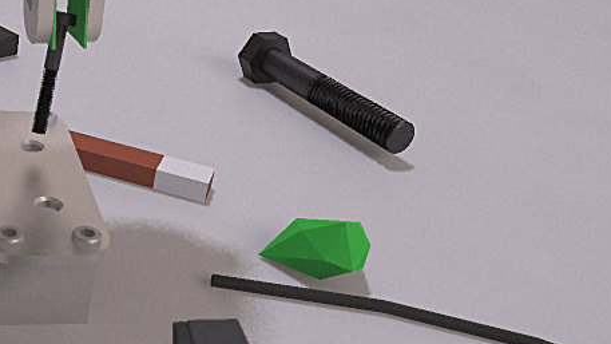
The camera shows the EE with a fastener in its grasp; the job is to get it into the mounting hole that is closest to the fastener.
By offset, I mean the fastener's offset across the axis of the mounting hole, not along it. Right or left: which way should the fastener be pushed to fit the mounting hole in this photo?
It should be pushed to the left.

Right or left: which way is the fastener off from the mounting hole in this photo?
It's off to the right.

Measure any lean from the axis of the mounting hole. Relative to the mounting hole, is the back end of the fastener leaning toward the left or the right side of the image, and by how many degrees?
Toward the right side, 5 degrees

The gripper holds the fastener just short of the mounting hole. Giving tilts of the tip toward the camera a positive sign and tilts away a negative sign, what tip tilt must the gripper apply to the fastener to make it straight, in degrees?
-17°

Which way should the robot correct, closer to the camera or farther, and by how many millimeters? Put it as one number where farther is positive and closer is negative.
+4.0 mm

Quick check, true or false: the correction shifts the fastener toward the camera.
False

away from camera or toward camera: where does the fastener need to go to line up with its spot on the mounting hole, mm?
away from camera, 4.0 mm
